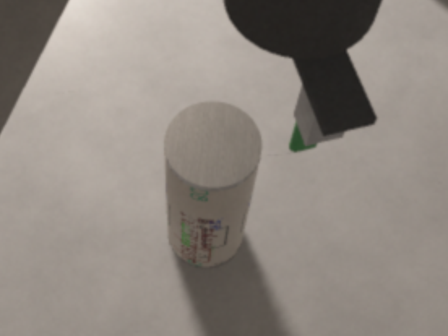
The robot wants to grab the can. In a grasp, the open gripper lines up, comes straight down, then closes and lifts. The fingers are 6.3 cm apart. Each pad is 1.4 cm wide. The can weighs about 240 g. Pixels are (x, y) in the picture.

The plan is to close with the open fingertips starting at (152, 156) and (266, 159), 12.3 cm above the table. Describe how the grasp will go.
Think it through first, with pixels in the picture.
Way in: clear.
The fingers overlap it by 1.1 cm from their tips.
Width at the pads: 5.2 cm
Once gripped, the pads press on it head-on.
Weight: about 240 g
Center of mass: (208, 194), 0.4 cm horizontally from the middle of where it's gripped
The pads can hold that.
Answer: It's held firmly, and lifts cleanly.
